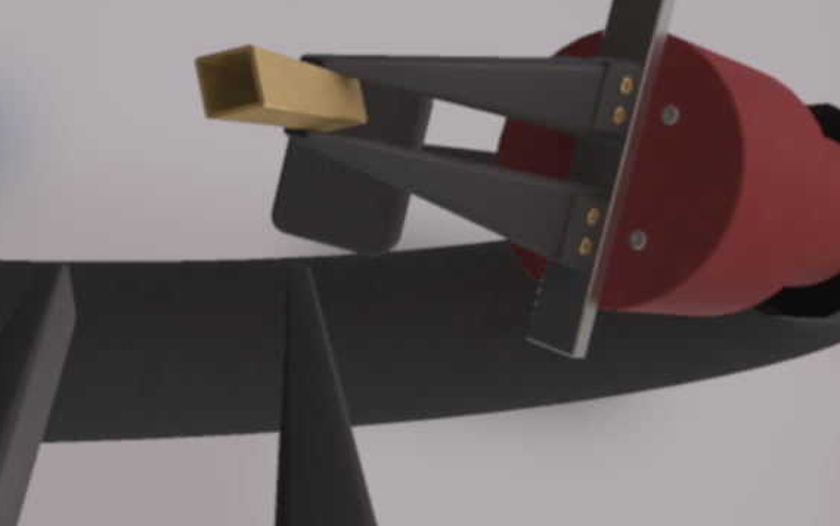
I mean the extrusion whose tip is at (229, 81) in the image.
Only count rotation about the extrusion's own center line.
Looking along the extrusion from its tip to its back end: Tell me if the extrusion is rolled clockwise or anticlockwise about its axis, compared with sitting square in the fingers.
anticlockwise
